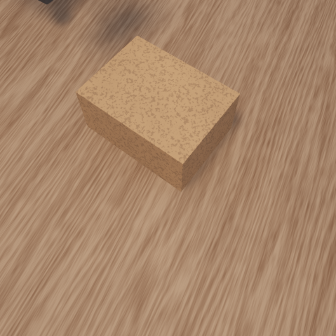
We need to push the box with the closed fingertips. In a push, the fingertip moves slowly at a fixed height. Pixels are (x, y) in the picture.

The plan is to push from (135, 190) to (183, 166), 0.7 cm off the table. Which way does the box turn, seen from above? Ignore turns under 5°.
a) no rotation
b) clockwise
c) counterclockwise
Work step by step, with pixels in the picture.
In the picture, it goes mostly right.
The center of mass is at (158, 111). Projected to the push's height, it's at (158, 123).
The push's line passes below the center of mass.
Pushing right, below the center of mass, turns it counterclockwise.
Answer: c
